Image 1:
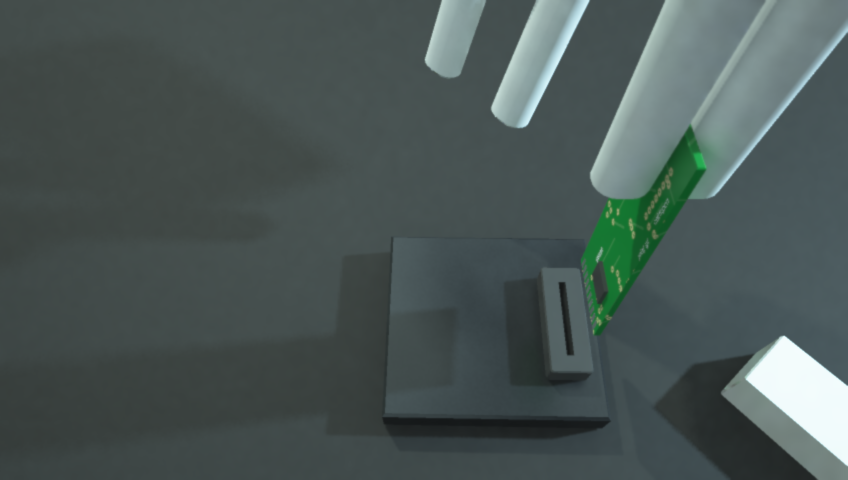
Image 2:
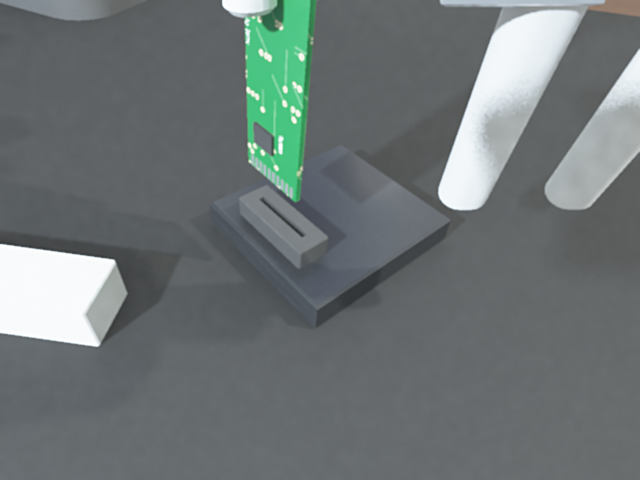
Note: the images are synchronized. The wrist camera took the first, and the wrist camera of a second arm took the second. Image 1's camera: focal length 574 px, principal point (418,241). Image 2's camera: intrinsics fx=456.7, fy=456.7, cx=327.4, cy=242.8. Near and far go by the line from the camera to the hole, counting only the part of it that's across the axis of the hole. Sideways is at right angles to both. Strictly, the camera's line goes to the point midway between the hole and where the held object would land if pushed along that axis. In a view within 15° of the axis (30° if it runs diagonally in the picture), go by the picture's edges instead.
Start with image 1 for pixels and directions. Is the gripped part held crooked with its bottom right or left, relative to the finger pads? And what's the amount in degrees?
0 degrees
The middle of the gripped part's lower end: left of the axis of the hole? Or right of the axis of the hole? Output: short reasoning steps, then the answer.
Bottom at (589,296), hole at (566,317)
Gap along the axis ≈ 15.2 mm
Pushed straight in, it lands at (576,319)
Its miss has a component of 9.9 px right
Scale that way ≈ 3.66 px/mm
Offset = 9.9 / 3.66 = 2.7 mm
Final answer: right
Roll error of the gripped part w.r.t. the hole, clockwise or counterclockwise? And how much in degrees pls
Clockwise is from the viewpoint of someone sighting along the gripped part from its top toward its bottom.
counterclockwise, 1 degree
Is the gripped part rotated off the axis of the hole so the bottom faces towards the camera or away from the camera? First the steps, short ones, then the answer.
If it were straight, the gripped part would be seen about 29° from end-on
It's seen about 32° from end-on
Its top leans 32 - 29 = 3° away from the camera, so its bottom points towards the camera
Final answer: towards
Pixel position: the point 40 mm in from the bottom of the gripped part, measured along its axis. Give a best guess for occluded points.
(638,205)
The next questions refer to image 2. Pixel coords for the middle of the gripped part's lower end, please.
(273,180)
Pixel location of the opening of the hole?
(282,216)
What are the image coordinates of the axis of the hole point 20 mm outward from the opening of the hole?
(282,164)
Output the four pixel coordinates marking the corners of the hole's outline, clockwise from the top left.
(258,199), (263,196), (307,234), (302,237)
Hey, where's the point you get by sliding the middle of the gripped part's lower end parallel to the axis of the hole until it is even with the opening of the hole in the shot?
(273,218)
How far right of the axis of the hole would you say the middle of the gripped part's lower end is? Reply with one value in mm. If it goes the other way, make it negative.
-2.6
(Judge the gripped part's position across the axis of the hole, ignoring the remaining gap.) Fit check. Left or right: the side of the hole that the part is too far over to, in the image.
Left
